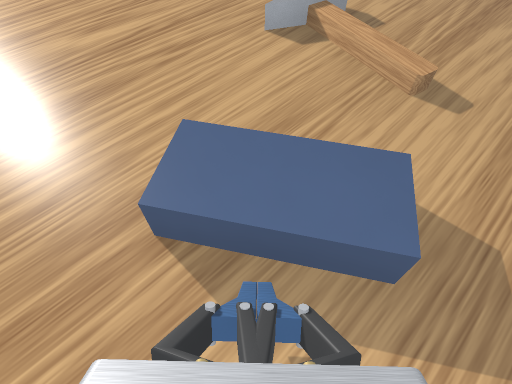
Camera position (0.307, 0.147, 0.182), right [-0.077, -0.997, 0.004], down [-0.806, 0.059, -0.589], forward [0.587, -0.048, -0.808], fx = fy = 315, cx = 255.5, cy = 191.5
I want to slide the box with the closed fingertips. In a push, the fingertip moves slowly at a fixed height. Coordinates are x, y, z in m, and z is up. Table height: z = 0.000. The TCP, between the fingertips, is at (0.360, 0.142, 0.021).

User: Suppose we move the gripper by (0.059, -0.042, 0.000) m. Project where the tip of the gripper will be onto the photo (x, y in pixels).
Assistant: (316, 194)

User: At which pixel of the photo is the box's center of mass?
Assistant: (280, 195)

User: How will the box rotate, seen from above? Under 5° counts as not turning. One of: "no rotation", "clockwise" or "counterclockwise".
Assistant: counterclockwise

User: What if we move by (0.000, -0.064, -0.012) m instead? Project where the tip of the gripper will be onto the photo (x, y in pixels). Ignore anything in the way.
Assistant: (372, 291)

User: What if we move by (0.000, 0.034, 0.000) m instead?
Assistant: (189, 297)

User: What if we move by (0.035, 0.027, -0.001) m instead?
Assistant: (205, 236)

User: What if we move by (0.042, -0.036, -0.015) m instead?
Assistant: (309, 230)

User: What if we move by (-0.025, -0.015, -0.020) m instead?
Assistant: (290, 350)

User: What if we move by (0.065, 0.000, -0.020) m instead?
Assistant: (249, 208)

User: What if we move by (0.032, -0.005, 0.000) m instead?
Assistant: (262, 237)
